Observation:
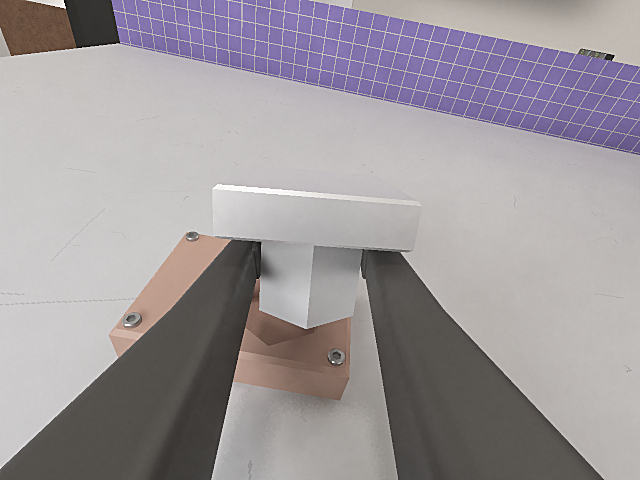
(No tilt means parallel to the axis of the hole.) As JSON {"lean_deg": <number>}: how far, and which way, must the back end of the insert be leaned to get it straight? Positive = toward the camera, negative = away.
{"lean_deg": 19}
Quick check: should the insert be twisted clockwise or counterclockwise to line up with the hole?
clockwise
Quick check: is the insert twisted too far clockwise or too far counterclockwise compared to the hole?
counterclockwise
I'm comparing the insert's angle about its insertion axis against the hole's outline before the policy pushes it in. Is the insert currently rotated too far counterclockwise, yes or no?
Yes.
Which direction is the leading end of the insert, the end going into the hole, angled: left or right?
right
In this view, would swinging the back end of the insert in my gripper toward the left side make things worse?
Yes
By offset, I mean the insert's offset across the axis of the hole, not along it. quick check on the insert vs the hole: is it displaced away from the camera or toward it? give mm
toward the camera, 5 mm
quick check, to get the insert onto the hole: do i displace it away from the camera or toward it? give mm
away from the camera, 5 mm
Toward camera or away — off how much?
5 mm toward the camera.
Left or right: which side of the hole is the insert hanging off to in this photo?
right
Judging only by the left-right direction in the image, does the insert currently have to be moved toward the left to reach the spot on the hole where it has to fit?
Yes
